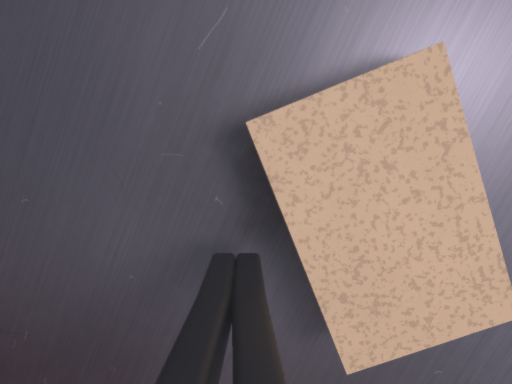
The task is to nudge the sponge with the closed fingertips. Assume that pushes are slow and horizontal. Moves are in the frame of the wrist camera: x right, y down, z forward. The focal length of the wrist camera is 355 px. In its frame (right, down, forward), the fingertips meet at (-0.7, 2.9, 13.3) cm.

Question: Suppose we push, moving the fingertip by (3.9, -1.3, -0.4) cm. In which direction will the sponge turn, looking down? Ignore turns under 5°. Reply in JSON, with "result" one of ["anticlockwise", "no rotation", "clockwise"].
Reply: {"result": "no rotation"}

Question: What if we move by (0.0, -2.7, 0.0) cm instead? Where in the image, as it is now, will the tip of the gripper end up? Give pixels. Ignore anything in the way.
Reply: (236, 196)

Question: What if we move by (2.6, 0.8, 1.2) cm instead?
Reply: (301, 282)

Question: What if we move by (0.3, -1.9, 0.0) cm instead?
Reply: (245, 219)

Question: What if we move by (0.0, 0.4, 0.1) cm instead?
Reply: (236, 278)
